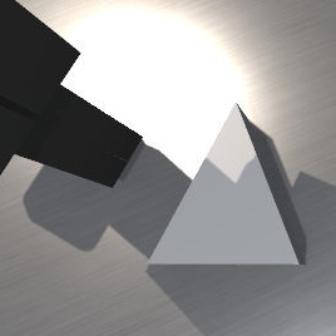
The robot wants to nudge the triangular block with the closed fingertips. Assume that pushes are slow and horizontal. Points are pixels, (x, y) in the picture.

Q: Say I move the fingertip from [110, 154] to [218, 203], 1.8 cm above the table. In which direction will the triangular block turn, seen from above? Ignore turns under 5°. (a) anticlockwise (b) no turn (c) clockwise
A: b
